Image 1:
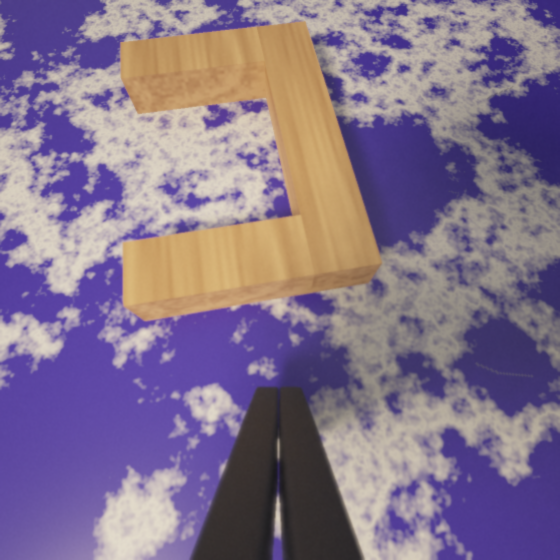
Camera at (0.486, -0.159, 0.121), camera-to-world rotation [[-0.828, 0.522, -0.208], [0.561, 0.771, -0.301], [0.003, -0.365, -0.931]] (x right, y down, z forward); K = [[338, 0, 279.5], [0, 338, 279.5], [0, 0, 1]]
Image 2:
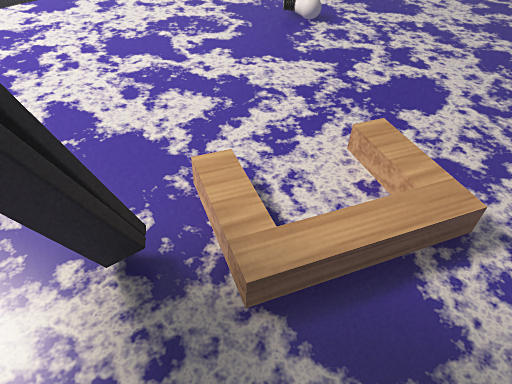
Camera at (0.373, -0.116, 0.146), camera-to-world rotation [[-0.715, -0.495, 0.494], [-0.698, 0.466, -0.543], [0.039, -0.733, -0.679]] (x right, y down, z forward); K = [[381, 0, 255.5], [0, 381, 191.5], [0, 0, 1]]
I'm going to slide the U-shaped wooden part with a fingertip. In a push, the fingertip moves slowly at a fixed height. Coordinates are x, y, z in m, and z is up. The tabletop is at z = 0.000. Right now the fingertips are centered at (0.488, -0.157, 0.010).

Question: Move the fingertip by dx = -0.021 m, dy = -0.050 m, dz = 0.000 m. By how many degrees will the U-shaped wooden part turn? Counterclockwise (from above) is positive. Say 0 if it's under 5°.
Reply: 0
